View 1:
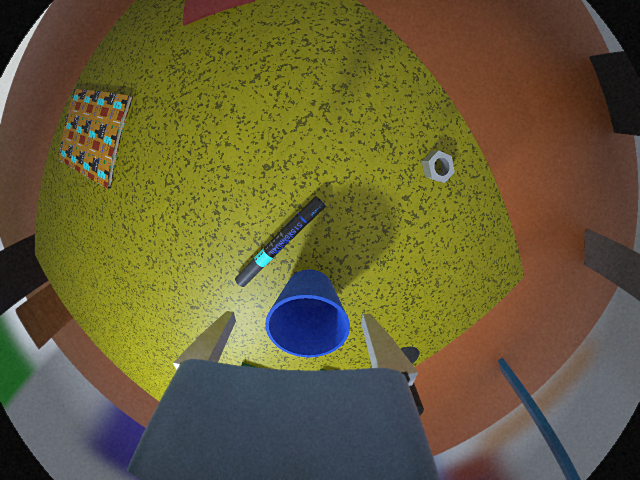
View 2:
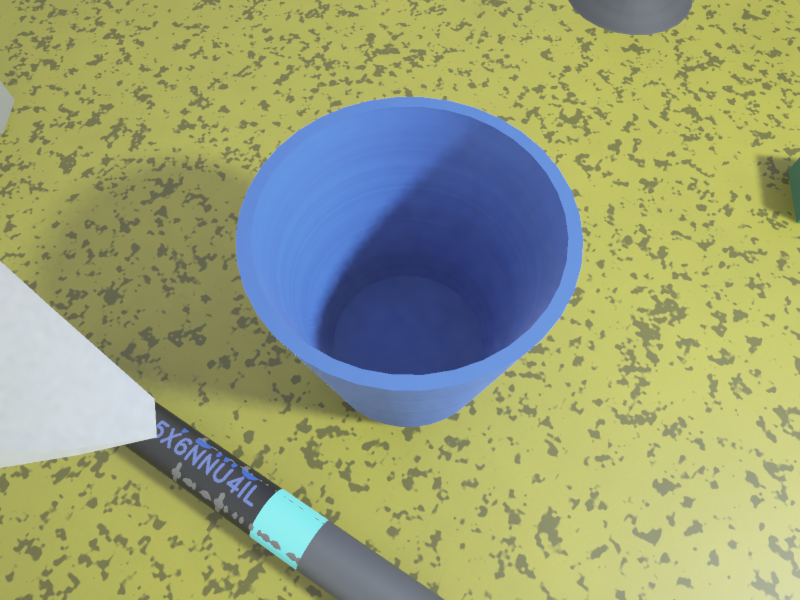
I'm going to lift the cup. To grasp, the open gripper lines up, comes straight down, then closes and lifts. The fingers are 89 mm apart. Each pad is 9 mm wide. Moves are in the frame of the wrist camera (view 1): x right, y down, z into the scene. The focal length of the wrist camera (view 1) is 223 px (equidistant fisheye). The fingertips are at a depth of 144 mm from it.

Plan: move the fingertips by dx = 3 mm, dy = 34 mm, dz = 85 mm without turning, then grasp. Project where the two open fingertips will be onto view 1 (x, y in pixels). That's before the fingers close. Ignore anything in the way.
[267, 320] and [349, 320]

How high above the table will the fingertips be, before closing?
52 mm

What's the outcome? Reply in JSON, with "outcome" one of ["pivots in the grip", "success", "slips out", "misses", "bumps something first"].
{"outcome": "success"}

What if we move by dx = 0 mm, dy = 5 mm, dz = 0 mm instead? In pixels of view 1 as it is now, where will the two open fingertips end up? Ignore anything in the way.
[235, 322] and [361, 325]

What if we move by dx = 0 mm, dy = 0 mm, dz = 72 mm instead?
[260, 293] and [349, 293]

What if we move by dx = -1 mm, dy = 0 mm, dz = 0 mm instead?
[233, 315] and [360, 318]

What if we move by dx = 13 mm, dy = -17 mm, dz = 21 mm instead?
[258, 287] and [374, 287]

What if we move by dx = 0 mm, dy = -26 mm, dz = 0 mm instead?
[232, 280] and [363, 281]

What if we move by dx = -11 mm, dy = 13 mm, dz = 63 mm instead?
[248, 307] and [338, 309]

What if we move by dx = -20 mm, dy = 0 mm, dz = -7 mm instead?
[206, 316] and [333, 322]

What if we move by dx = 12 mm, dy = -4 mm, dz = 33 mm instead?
[262, 300] and [369, 300]
